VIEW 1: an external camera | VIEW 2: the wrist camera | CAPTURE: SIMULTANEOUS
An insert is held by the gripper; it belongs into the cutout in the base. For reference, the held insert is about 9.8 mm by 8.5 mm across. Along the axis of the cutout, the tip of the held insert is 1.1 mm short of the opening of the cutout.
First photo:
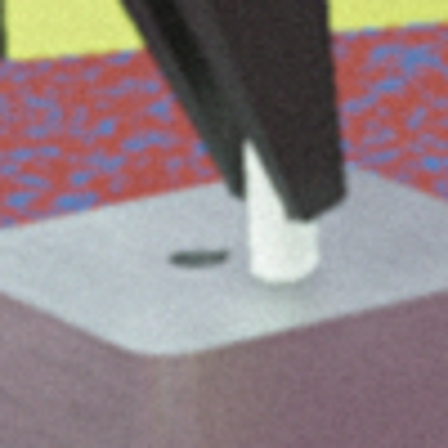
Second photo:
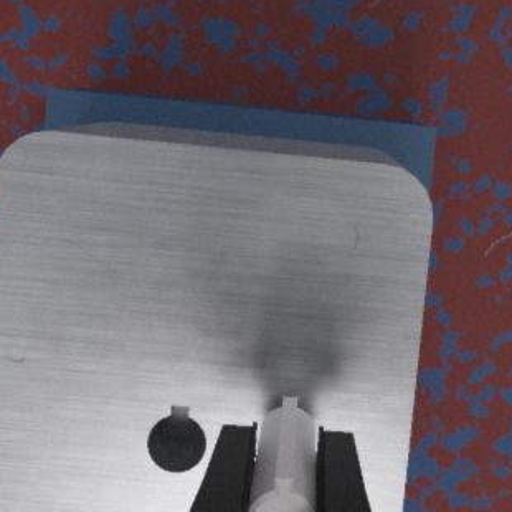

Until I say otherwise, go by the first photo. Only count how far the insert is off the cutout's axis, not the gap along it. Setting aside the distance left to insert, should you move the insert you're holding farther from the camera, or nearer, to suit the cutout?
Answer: Farther
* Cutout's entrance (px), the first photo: [197, 258]
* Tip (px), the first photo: [282, 273]
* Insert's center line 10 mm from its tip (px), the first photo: [278, 206]
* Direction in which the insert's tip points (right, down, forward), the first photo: [0.02, 0.89, 0.46]
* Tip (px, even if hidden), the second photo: [288, 431]
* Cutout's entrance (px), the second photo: [176, 443]
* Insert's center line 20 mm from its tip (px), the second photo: [282, 503]
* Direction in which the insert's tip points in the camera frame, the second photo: [-0.02, -0.04, 1.00]
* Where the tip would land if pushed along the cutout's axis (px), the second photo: [288, 428]
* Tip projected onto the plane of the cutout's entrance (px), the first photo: [282, 280]
